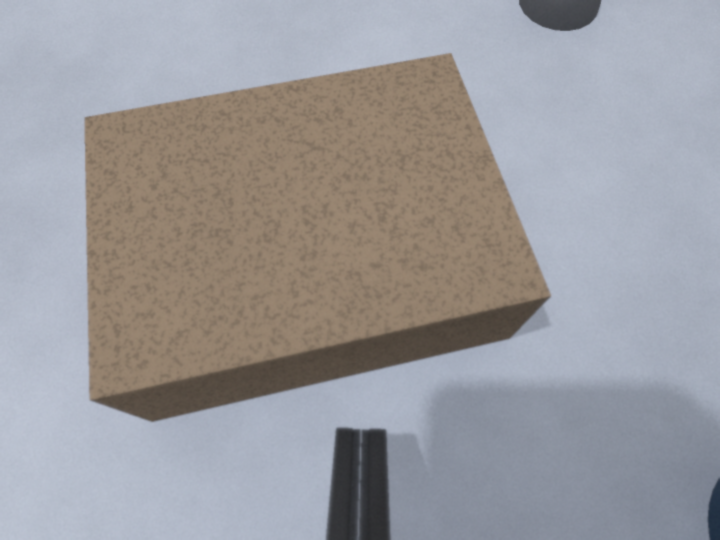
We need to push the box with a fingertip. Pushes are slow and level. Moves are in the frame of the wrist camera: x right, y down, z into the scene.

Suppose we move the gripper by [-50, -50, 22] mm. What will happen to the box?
It slides, and turns clockwise by about 35° (seen from above).

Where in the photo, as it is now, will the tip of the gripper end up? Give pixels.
[175, 230]

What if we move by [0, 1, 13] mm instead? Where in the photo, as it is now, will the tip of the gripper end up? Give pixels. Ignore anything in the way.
[360, 431]

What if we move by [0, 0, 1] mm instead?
[360, 444]

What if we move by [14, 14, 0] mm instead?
[423, 507]

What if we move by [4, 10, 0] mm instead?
[378, 490]

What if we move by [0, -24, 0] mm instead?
[360, 339]

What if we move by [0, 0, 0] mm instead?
[360, 446]
